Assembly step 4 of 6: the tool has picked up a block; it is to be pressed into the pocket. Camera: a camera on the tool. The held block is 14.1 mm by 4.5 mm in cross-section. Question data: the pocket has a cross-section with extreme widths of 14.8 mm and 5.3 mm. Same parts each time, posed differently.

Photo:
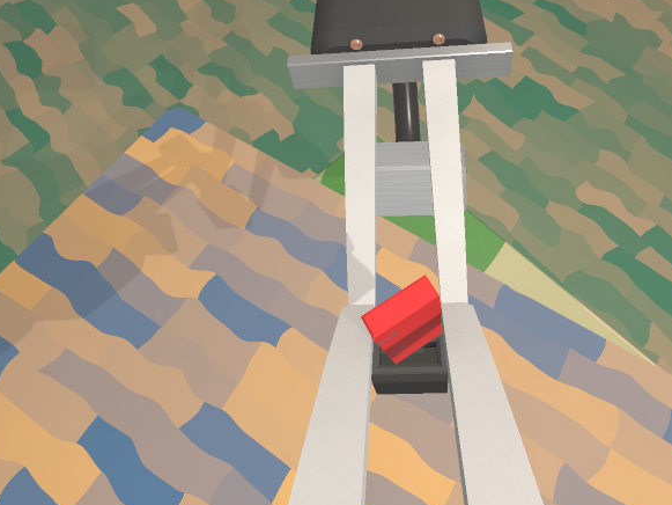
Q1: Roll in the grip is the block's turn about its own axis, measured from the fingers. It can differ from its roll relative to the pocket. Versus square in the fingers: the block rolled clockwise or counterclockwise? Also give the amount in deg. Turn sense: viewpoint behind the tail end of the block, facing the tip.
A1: 30 degrees counterclockwise

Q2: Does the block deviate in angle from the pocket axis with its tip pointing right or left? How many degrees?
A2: 4 degrees right

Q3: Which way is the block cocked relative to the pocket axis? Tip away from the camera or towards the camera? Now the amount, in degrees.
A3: 8 degrees away
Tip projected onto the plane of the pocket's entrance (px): [417, 351]

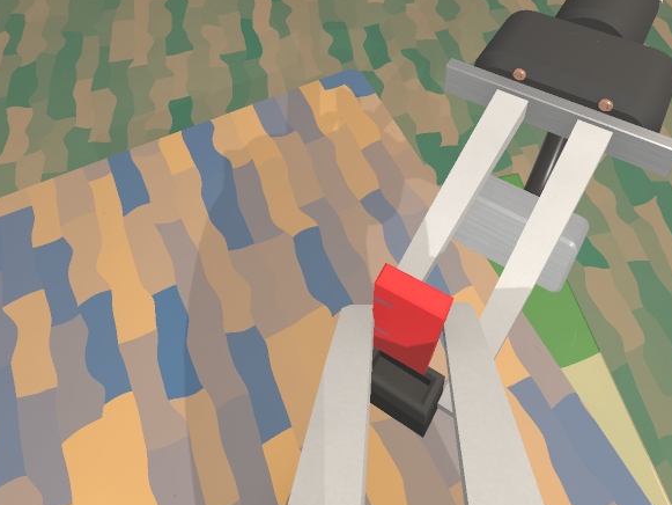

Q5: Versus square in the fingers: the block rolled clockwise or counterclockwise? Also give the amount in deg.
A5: 28 degrees clockwise

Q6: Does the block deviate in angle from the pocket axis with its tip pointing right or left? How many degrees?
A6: 4 degrees left

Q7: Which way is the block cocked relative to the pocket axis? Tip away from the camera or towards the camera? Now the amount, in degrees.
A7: 3 degrees away

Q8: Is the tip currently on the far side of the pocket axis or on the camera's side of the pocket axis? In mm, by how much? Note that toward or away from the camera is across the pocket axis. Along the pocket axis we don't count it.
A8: 2 mm to the far side
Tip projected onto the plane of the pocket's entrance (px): [401, 363]
